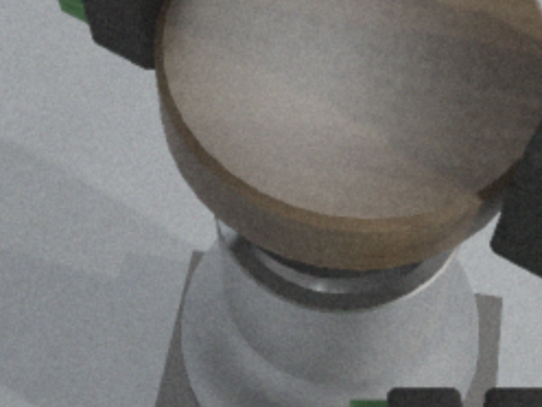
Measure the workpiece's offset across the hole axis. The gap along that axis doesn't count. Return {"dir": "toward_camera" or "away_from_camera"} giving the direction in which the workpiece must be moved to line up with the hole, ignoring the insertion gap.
{"dir": "away_from_camera"}
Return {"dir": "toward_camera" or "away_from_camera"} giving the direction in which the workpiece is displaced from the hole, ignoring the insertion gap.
{"dir": "toward_camera"}
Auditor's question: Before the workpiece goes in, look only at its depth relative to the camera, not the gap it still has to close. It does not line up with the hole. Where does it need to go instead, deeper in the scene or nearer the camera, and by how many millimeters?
Deeper in the scene, 5 mm
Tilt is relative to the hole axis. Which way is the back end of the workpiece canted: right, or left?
It's canted right.
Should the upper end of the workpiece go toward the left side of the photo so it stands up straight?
Yes
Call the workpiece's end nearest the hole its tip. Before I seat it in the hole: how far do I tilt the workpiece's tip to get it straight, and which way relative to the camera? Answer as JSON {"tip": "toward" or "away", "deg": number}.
{"tip": "toward", "deg": 2}
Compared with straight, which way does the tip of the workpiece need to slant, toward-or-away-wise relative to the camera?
Toward the camera
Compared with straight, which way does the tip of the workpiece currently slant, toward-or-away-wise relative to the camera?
Away from the camera
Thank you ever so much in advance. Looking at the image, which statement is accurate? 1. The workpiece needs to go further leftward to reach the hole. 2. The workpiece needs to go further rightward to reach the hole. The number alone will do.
2
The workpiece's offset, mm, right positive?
-1 mm
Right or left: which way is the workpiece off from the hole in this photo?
It's off to the left.
